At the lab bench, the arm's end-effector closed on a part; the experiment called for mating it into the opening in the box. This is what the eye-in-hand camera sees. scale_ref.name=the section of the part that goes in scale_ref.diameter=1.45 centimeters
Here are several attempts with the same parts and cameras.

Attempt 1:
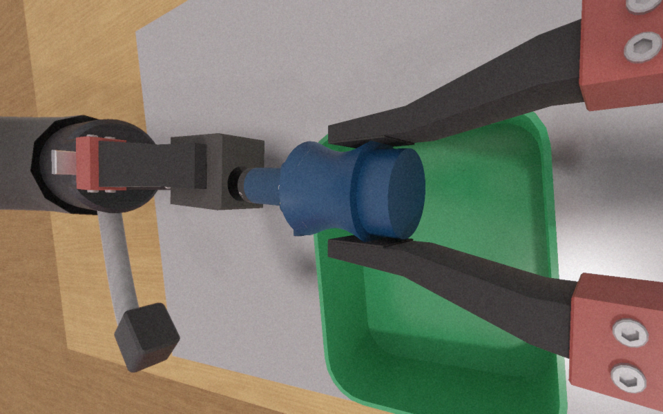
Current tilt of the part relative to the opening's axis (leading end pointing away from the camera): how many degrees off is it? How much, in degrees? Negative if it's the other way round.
0.0

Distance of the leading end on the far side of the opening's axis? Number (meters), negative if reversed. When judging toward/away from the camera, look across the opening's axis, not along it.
-0.0037

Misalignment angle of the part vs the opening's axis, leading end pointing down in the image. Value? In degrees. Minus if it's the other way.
0.0
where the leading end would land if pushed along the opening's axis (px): [235, 184]
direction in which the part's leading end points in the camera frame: [-0.81, -0.07, 0.59]
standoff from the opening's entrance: 0.0102 m

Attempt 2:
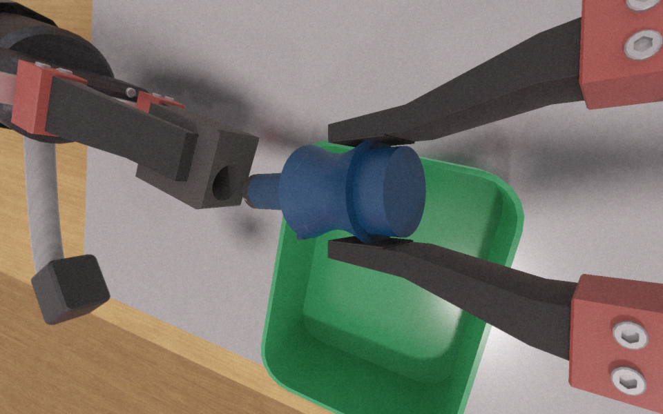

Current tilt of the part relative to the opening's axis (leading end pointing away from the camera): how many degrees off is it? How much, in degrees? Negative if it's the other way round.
+20.6

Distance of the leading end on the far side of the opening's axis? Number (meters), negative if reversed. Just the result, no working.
+0.0080

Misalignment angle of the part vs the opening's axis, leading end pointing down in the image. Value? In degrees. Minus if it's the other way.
+15.4
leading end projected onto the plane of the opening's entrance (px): [240, 184]
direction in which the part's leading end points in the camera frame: [-0.77, -0.03, 0.63]
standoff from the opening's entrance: 0.0087 m

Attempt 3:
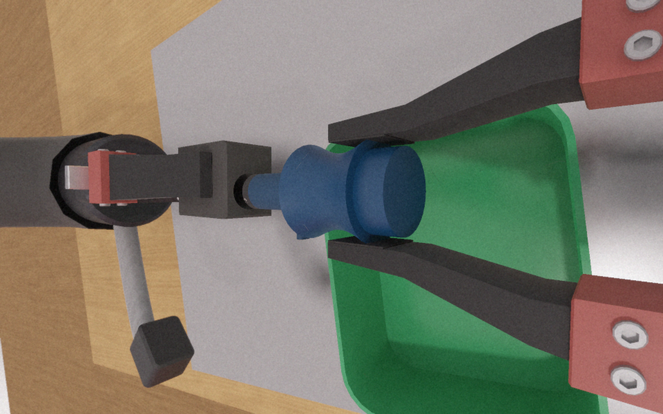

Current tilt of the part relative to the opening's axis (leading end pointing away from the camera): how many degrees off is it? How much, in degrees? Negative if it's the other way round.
0.0

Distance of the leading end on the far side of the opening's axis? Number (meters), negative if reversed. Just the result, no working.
0.0000

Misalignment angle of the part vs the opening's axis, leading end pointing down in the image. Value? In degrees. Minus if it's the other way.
0.0
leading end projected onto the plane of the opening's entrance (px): [248, 191]
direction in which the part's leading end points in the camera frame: [-0.77, -0.03, 0.63]
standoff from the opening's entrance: 0.0048 m
